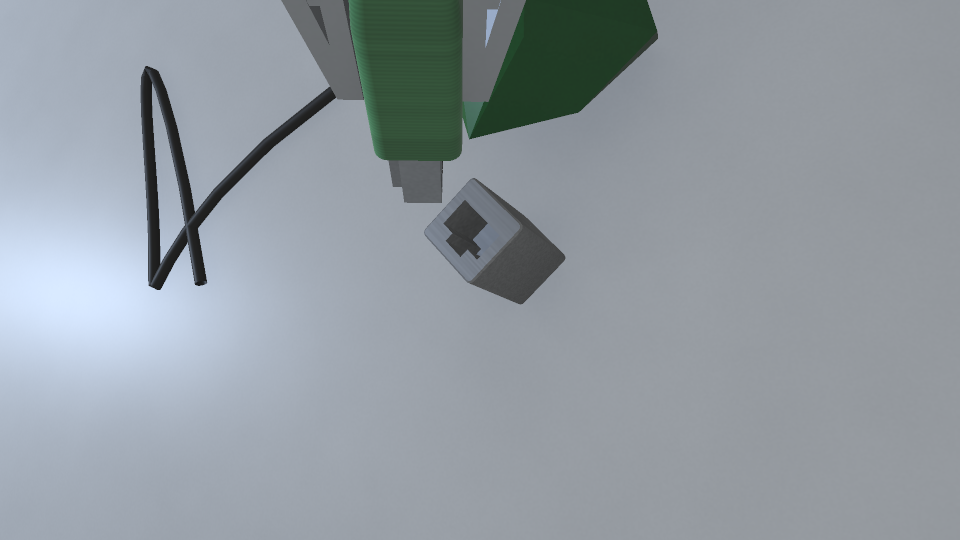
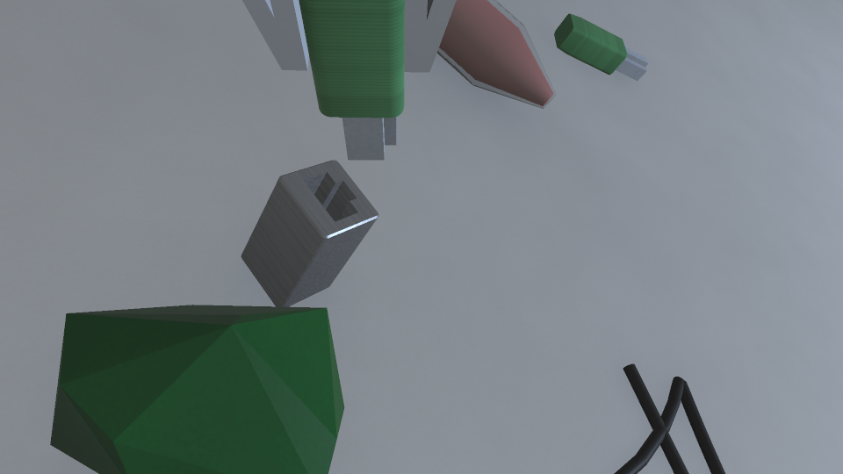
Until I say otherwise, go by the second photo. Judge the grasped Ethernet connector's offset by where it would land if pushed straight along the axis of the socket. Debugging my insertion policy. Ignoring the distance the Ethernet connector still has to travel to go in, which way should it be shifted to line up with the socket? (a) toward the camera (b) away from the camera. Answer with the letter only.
b
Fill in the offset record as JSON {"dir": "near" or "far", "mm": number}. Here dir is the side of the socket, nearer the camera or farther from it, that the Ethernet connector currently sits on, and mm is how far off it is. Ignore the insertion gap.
{"dir": "near", "mm": 4.1}
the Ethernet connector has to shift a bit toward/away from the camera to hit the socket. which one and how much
away, 4.1 mm
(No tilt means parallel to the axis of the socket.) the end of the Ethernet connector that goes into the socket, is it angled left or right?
right
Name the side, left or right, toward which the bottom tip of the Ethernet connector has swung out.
right
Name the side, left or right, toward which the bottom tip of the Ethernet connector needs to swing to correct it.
left
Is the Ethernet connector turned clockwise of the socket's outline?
Yes.
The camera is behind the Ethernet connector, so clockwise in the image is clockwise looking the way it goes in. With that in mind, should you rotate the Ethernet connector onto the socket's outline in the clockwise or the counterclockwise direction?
Rotate it in the counterclockwise direction.
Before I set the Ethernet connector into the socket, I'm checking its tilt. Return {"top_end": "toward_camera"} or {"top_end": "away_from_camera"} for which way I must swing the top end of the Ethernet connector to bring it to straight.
{"top_end": "away_from_camera"}
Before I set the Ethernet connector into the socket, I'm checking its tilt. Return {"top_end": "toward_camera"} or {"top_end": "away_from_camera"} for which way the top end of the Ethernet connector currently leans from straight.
{"top_end": "toward_camera"}
